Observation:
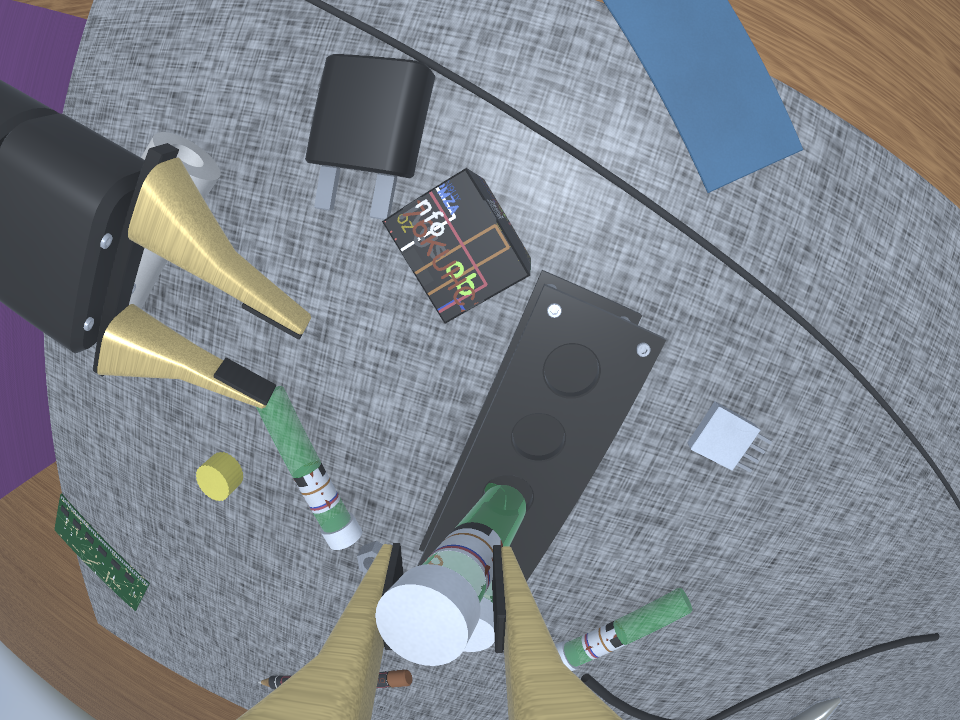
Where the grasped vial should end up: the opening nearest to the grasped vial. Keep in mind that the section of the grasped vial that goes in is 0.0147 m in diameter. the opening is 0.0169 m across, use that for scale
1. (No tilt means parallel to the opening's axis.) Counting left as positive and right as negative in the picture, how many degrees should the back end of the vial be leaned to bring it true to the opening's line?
-9.0°
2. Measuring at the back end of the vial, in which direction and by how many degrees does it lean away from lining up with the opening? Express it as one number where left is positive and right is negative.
+9.0°
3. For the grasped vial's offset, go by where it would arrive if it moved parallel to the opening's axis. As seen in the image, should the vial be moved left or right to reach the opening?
Right
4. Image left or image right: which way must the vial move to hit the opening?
Image right
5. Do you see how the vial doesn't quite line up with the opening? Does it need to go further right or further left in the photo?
It needs to go further right.
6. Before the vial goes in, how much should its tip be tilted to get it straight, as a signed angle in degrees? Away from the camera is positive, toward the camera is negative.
-16.5°
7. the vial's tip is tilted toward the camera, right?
no
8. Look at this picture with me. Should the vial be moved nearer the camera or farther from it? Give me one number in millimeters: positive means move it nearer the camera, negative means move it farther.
-2.3 mm
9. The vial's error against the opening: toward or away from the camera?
Toward
